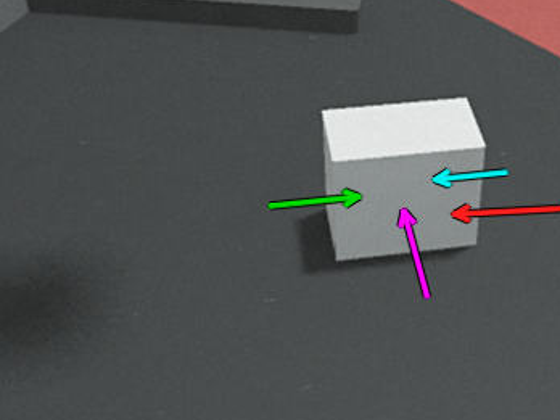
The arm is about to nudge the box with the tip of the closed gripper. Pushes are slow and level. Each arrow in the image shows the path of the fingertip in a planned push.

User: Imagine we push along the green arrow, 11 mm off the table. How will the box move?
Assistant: It slides, and turns clockwise by about 10° (seen from above).
